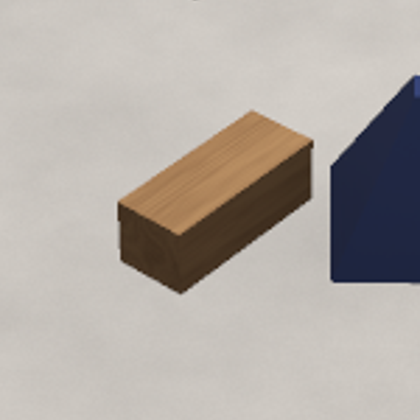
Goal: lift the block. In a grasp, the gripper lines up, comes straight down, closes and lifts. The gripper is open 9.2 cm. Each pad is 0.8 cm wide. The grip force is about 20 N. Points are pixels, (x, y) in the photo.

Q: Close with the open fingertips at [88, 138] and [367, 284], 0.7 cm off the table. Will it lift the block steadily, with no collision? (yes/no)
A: yes
